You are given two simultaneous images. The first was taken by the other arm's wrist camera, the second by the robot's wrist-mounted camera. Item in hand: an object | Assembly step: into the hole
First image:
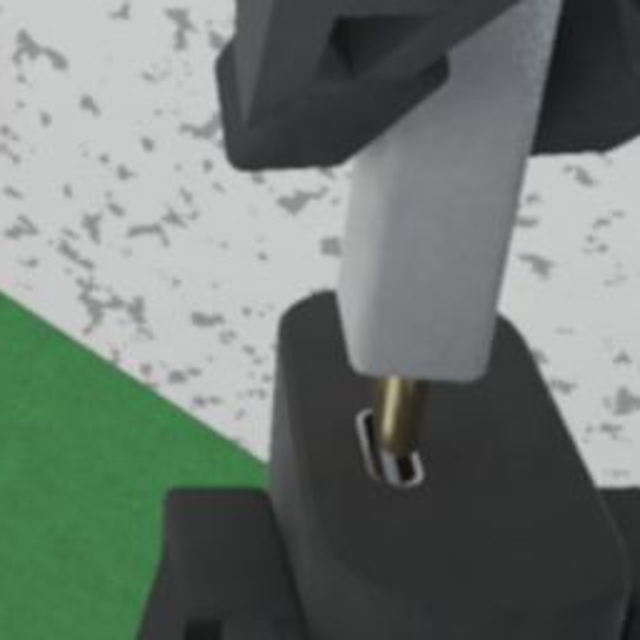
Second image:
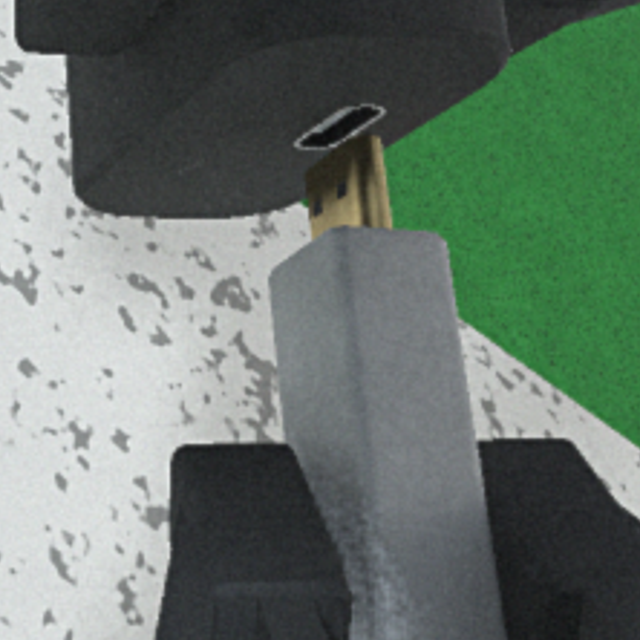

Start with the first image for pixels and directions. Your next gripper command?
Tilt the object's back end 3° left and 3° to the far side, pivoting on its leading end. Then push it straight in.

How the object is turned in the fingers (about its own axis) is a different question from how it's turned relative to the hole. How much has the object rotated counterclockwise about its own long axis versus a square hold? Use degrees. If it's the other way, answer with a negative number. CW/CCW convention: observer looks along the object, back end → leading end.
-14
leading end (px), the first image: (390, 421)
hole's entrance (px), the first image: (388, 446)
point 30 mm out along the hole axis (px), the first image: (435, 22)
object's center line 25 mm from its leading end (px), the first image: (448, 80)
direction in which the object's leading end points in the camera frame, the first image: [-0.02, 0.89, 0.46]
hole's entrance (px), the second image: (338, 127)
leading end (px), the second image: (340, 154)
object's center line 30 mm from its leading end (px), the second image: (398, 617)
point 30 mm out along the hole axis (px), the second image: (396, 585)
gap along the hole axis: 1.9 mm
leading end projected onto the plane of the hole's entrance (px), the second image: (337, 128)
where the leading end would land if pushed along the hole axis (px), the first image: (388, 445)

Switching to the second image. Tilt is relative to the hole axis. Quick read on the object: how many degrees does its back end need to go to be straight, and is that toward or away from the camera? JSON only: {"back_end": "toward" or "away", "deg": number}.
{"back_end": "away", "deg": 4}

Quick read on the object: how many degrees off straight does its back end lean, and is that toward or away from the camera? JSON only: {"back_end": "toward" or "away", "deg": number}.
{"back_end": "toward", "deg": 4}

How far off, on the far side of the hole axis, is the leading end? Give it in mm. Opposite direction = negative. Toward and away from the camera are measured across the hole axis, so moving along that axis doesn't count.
0.1
